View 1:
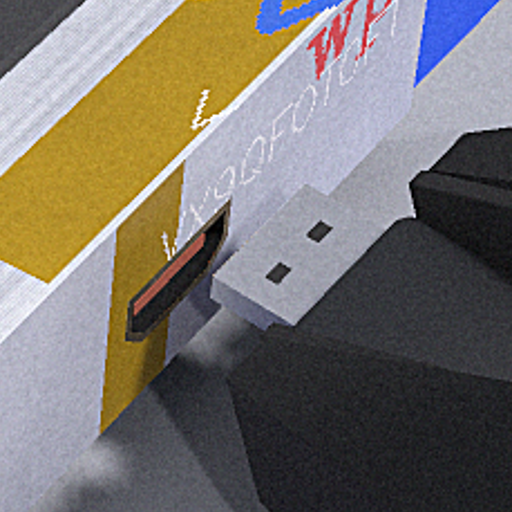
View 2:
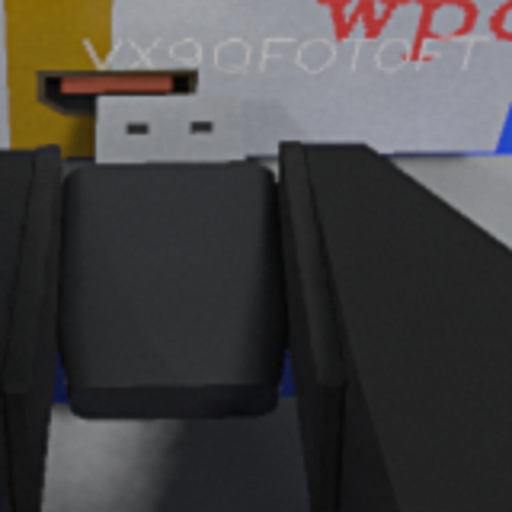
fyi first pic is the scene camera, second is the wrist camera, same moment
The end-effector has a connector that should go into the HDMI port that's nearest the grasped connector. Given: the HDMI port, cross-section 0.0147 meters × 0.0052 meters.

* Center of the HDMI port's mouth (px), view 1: [177, 278]
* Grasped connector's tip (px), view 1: [255, 245]
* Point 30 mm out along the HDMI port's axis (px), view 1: [480, 428]
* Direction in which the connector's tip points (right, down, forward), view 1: [-0.79, -0.49, 0.37]
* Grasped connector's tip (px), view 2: [169, 107]
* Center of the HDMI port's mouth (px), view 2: [117, 93]
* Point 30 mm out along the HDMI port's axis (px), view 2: [128, 347]
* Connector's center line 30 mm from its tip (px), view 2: [173, 388]
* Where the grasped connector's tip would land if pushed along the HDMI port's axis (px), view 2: [166, 74]
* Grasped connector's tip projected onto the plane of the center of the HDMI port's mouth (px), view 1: [210, 223]
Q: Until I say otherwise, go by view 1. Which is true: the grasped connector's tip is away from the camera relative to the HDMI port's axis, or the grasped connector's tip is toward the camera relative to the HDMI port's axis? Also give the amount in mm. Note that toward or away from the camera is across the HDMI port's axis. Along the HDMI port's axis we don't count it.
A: Away, 1.4 mm
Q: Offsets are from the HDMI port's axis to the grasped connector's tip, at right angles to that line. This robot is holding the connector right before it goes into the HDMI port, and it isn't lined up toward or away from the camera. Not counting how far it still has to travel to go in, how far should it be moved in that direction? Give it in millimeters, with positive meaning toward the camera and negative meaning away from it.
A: +1.4 mm
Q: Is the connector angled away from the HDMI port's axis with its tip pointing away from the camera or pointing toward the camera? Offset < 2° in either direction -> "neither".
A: neither
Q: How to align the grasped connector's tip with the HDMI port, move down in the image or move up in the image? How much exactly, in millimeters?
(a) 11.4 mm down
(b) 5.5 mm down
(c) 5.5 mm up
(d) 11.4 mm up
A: b
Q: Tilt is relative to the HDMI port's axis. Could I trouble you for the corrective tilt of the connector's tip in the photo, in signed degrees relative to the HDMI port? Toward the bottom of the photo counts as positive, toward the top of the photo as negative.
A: +4.6°
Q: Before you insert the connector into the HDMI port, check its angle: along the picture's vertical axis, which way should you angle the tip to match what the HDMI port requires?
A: Down
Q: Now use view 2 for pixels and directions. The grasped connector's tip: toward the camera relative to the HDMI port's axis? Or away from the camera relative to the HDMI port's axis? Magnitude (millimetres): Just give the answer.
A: Toward, 2.3 mm
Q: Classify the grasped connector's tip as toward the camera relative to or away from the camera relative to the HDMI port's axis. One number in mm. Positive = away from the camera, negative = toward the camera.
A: -2.3
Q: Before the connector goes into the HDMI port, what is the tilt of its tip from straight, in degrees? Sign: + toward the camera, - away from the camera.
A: +3.8°
